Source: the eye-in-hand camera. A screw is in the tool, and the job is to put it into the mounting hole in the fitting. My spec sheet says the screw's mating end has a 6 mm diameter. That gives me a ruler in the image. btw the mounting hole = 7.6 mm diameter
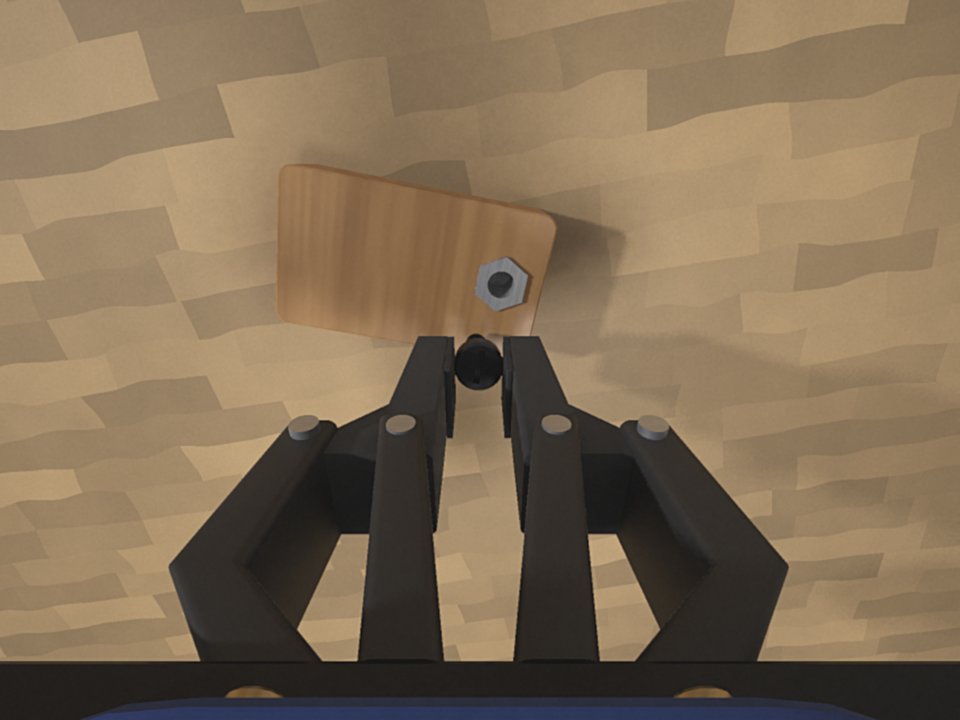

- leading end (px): (475, 343)
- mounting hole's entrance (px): (501, 285)
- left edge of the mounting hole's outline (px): (487, 286)
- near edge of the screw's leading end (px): (474, 333)
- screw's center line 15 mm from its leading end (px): (477, 355)
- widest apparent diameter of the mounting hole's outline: 28 px
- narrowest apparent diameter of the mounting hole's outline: 27 px
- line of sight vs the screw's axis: 12°
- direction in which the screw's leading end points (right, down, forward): [-0.03, -0.24, 0.97]
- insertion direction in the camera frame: [-0.01, -0.40, 0.92]
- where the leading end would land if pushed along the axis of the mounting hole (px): (475, 340)
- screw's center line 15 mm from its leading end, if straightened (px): (476, 364)
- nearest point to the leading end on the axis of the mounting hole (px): (501, 287)
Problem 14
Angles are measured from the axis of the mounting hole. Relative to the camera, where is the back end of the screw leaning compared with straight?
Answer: Toward the camera
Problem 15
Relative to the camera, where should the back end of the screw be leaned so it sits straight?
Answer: Away from the camera
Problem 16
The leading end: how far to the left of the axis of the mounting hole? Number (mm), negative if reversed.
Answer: 8.6
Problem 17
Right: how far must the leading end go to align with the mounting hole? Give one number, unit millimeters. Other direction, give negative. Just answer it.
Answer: 8.6
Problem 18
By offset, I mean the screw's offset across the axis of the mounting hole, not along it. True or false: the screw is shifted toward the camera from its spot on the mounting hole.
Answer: False
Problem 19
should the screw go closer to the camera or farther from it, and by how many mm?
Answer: closer to the camera, 15.3 mm
